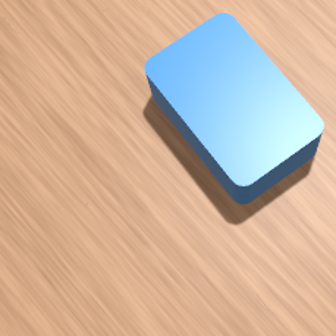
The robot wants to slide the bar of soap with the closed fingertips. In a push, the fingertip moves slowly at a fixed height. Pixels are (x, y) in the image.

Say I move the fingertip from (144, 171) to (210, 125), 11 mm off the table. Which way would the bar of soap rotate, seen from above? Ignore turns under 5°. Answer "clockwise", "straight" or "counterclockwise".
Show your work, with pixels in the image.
In the image, it goes mostly right.
The center of mass is at (233, 109).
The push's line passes through the center of mass.
Pushing right, through the center of mass, slides it with almost no turn.
Answer: straight
